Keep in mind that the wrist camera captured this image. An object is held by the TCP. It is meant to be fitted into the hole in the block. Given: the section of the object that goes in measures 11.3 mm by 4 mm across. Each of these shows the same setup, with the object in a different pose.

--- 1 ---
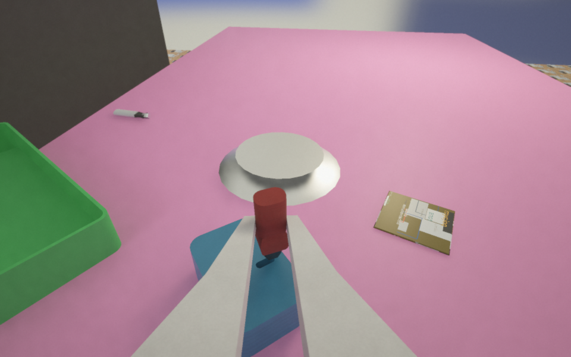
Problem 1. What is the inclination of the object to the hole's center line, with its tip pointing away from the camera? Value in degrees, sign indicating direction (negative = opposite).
2
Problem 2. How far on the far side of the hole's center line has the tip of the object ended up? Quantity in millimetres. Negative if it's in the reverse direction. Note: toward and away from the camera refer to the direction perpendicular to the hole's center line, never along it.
2.4
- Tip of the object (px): (272, 257)
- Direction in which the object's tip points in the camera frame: [0.02, 0.79, 0.61]

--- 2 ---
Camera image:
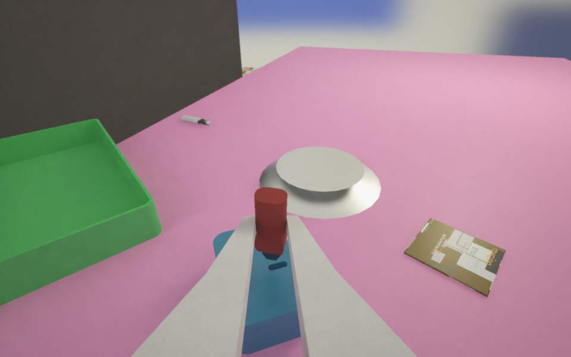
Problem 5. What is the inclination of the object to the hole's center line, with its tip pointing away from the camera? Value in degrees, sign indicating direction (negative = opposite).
4
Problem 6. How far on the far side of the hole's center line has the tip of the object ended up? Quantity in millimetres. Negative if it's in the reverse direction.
-0.3
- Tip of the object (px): (271, 258)
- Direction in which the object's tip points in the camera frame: [-0.01, 0.81, 0.59]

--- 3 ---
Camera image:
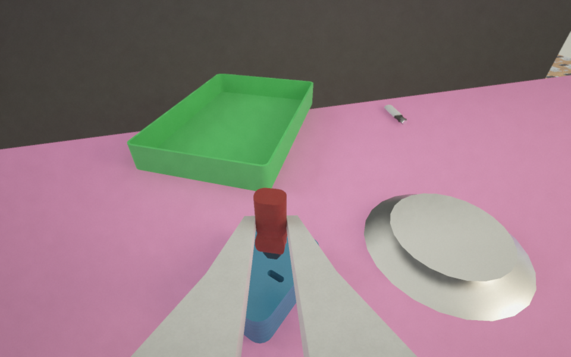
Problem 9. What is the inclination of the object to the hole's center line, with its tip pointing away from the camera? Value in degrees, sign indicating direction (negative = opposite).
0
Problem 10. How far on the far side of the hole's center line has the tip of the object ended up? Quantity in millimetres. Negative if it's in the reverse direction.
0.5
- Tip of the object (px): (272, 257)
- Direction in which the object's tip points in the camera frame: [0.01, 0.79, 0.61]

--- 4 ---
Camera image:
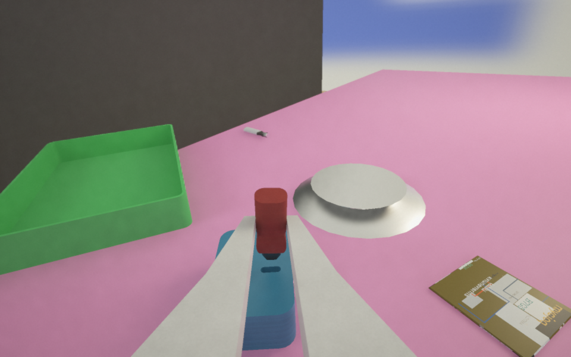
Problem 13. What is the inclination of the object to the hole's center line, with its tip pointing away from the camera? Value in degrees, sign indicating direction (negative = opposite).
9
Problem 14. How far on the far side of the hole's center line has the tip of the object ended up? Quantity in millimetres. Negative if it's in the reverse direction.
3.2
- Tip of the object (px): (271, 258)
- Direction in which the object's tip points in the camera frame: [-0.01, 0.81, 0.59]

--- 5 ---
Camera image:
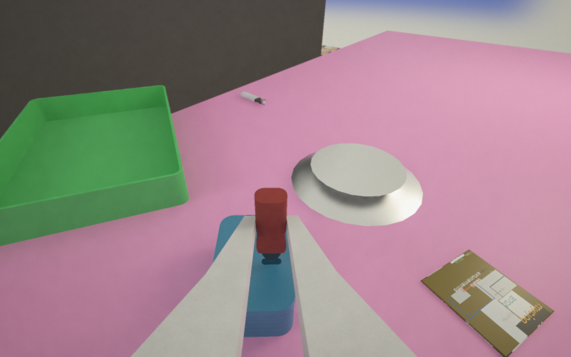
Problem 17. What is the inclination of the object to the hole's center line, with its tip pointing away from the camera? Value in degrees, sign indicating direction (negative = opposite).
0
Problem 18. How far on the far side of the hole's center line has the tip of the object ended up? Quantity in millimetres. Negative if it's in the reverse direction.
0.0
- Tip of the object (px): (271, 258)
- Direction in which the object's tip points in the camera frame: [-0.01, 0.81, 0.59]

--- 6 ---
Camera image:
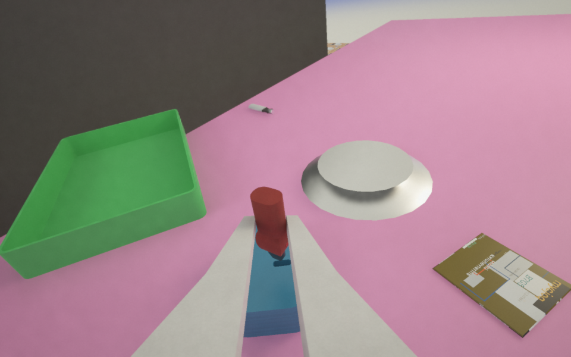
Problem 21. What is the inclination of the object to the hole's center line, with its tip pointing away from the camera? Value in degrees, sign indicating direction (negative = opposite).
1
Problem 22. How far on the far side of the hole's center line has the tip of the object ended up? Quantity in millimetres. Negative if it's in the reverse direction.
-6.6
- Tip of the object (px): (277, 257)
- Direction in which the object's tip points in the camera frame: [0.11, 0.80, 0.59]

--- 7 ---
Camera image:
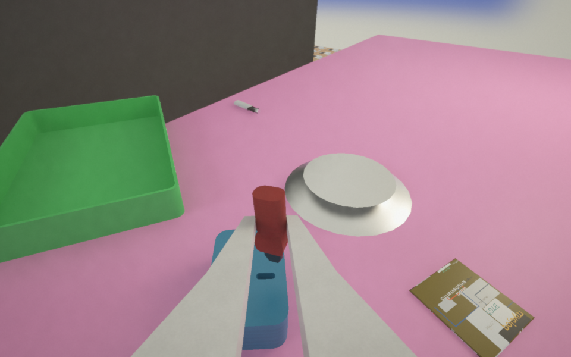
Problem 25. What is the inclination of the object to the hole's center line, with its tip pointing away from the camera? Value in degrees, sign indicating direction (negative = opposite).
-4
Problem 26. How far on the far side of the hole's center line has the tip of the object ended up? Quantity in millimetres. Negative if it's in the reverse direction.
-1.0
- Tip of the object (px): (274, 260)
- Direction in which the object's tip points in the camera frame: [0.05, 0.85, 0.53]

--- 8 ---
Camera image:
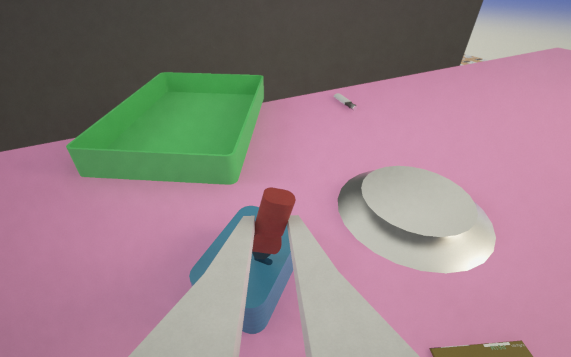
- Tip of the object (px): (259, 257)
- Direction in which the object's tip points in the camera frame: [-0.24, 0.79, 0.57]
